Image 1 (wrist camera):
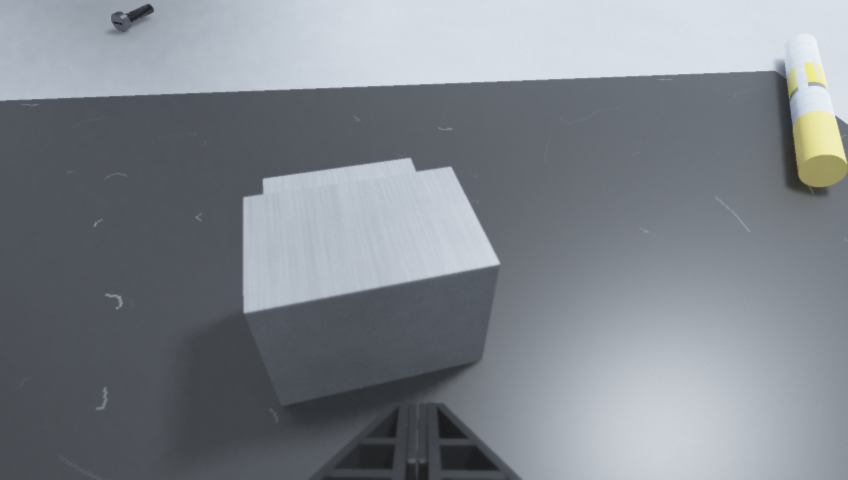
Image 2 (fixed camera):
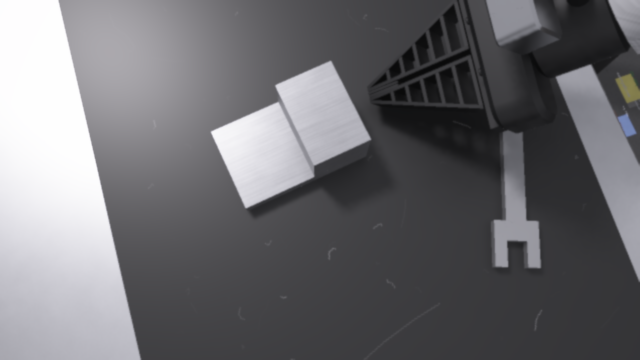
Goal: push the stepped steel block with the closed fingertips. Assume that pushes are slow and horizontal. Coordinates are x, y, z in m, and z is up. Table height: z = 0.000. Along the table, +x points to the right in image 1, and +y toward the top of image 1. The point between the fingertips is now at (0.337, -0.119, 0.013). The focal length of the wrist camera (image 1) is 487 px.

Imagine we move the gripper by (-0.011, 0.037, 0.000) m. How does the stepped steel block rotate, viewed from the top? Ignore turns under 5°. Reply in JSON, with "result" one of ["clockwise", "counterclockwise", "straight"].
{"result": "straight"}
